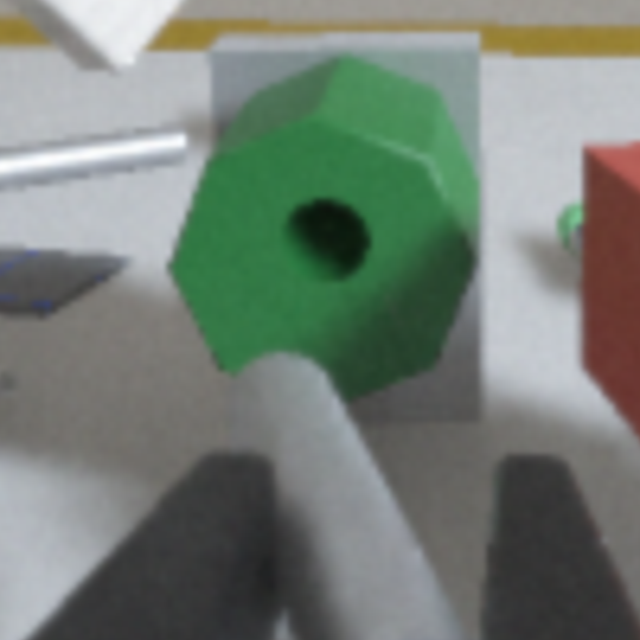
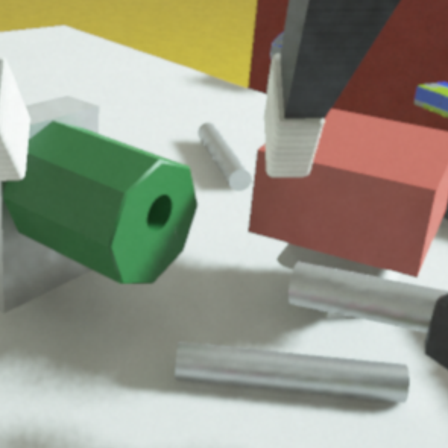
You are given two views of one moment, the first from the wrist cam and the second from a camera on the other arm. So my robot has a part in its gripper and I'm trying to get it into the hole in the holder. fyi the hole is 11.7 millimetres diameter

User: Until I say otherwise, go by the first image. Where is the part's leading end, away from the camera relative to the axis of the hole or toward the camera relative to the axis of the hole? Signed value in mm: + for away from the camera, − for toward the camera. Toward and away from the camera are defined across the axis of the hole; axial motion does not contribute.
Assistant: 3.5
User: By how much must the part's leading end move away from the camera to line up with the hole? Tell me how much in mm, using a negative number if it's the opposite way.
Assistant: -3.5
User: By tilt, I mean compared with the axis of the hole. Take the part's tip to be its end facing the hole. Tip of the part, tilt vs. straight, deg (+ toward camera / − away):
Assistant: -9°
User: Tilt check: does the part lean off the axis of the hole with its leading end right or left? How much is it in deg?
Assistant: left, 12 degrees
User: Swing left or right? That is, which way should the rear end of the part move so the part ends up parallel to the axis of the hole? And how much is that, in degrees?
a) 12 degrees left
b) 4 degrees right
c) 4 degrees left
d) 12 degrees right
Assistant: a
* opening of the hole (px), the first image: (325, 241)
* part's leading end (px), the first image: (279, 405)
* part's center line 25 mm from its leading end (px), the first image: (314, 489)
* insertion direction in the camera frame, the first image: [-0.02, -0.30, 0.96]
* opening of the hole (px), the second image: (159, 213)
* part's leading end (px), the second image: (295, 282)
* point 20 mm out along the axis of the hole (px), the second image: (213, 235)
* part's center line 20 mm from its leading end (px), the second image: (371, 298)
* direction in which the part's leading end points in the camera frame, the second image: [-0.91, -0.14, 0.39]
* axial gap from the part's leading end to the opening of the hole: 47.4 mm
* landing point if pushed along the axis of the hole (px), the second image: (157, 224)
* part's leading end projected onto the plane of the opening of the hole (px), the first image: (323, 266)
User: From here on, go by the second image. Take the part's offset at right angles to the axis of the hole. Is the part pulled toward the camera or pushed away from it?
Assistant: pushed
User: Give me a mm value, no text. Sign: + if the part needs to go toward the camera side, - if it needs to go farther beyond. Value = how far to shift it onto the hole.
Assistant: 1.4
